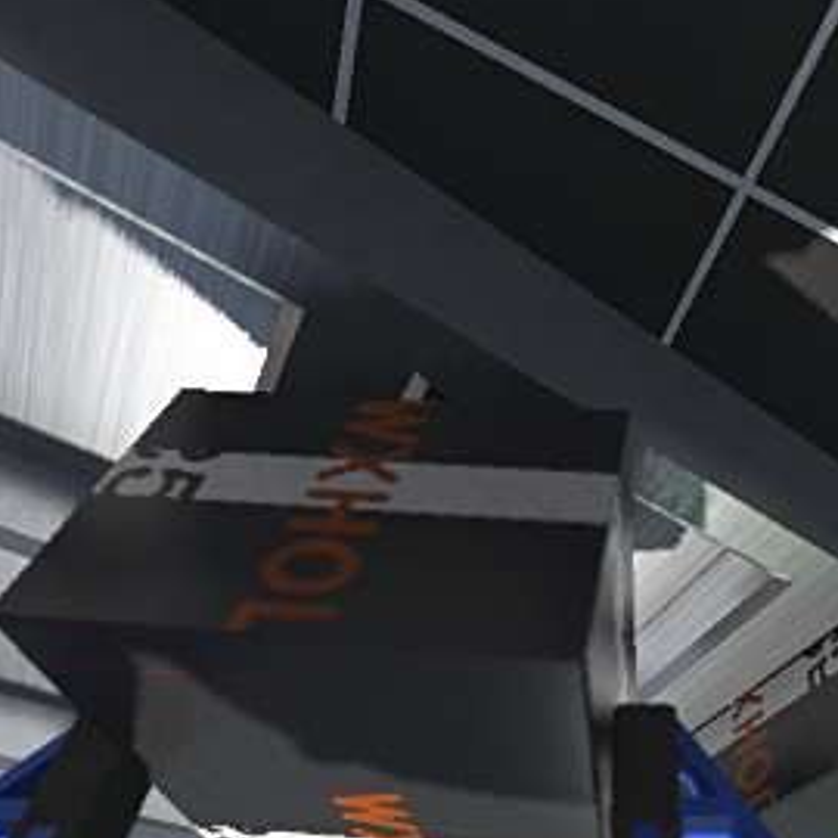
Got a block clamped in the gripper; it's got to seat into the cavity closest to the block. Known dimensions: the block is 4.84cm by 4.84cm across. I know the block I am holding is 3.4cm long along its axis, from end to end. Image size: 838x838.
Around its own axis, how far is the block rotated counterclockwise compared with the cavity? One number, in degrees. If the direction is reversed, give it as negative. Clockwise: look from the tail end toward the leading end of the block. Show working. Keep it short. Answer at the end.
Across its leading end, its midline runs from x=273, y=550 to x=630, y=572
Matched to the cavity, that would run from x=266, y=466 to x=601, y=639
So it's rolled about 36° counterclockwise
Answer: 36
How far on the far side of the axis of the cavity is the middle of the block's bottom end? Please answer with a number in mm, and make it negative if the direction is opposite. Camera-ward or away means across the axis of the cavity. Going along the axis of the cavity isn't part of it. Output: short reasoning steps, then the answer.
Leading end at x=449, y=561, cavity at x=522, y=614
Gap along the axis ≈ 2.6 mm
Pushed straight in, it lands at x=452, y=547
Its miss has a component of 53.1 px towards the camera
Scale that way ≈ 4.89 px/mm
Offset = 53.1 / 4.89 = 10.9 mm
Answer: -10.9
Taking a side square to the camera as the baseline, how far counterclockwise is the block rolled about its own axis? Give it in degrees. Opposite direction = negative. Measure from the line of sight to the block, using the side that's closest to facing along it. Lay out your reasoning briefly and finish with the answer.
Across its leading end, its midline runs from x=273, y=550 to x=630, y=572
Square to the camera, that would run from x=260, y=491 to x=616, y=622
So it's rolled about 25° counterclockwise
Answer: 25
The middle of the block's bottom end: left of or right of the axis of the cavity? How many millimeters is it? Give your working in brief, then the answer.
Leading end at x=449, y=561, cavity at x=522, y=614
Gap along the axis ≈ 2.6 mm
Pushed straight in, it lands at x=452, y=547
Its miss has a component of 79.7 px left
Scale that way ≈ 7.35 px/mm
Offset = 79.7 / 7.35 = 10.8 mm
Answer: 10.8 mm left
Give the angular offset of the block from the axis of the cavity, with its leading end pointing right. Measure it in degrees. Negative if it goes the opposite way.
5
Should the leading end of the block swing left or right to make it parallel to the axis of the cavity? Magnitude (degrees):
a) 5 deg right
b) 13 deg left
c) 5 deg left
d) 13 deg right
c
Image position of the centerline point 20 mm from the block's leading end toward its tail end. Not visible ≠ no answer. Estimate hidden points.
x=405, y=683
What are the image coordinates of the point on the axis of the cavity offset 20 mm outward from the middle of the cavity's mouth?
x=507, y=729
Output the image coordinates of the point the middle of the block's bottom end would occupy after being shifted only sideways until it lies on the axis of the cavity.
x=520, y=627
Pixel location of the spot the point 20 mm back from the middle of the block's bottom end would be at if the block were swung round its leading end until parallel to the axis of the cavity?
x=422, y=684
